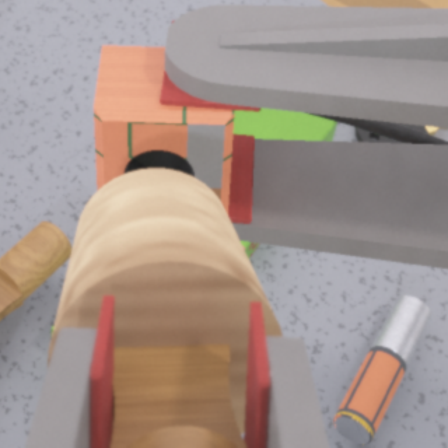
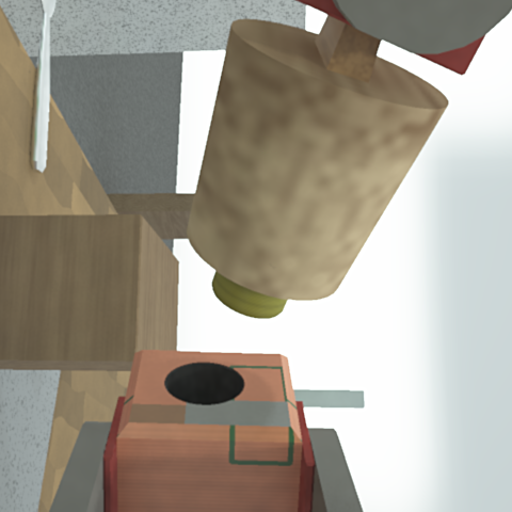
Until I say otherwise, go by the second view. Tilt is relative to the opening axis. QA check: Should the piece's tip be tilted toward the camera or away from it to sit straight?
The tip should be tilted 6° toward the camera.
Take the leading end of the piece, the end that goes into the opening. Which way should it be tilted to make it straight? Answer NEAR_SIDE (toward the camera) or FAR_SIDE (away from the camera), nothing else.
NEAR_SIDE
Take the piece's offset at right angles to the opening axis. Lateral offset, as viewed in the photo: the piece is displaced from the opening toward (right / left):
Right
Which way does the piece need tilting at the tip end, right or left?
Right
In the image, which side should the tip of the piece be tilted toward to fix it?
Right
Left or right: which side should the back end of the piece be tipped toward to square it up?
Left
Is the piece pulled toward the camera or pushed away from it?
pushed
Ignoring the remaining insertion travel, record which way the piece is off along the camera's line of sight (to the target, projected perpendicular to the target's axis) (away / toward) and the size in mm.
Away, 0.8 mm
